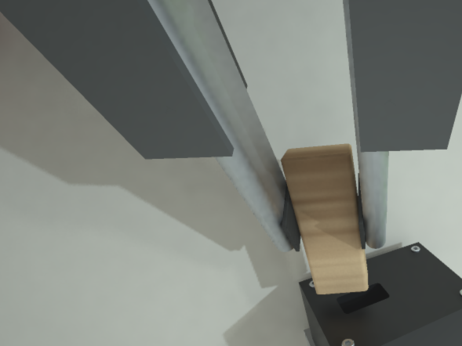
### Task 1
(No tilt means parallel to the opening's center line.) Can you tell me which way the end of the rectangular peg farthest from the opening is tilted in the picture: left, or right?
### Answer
Left

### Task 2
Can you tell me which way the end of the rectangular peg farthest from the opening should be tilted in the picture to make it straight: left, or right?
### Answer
Right

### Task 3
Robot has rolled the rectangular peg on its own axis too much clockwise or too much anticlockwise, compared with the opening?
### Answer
clockwise

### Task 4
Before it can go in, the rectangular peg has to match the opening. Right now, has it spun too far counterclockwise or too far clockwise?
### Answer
clockwise

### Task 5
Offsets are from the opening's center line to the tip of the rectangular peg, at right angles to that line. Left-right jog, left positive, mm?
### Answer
-7 mm

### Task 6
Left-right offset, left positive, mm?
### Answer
7 mm
